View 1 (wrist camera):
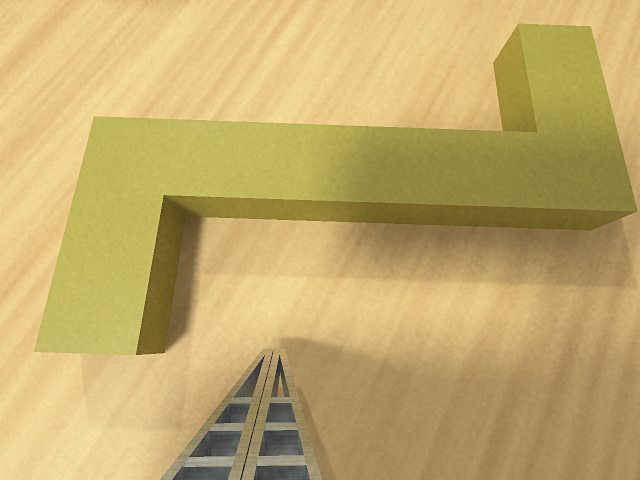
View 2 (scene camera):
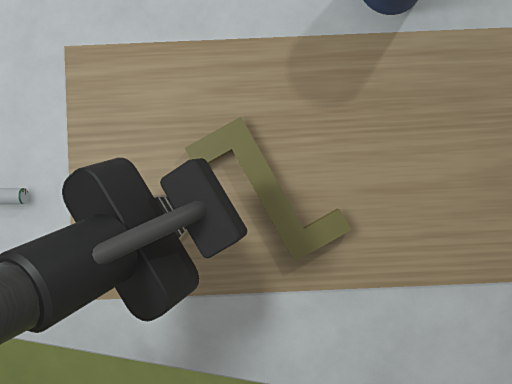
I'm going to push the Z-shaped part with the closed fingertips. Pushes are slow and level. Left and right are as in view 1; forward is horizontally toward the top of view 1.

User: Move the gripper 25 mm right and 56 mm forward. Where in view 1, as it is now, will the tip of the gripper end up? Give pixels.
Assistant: (365, 161)

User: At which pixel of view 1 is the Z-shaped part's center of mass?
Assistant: (354, 176)

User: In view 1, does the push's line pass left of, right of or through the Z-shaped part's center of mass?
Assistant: Through it

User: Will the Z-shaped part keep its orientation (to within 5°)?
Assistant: Yes

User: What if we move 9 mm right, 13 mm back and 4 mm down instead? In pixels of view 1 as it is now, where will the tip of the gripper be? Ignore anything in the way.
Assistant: (310, 410)

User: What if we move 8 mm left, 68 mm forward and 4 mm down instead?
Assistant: (258, 132)
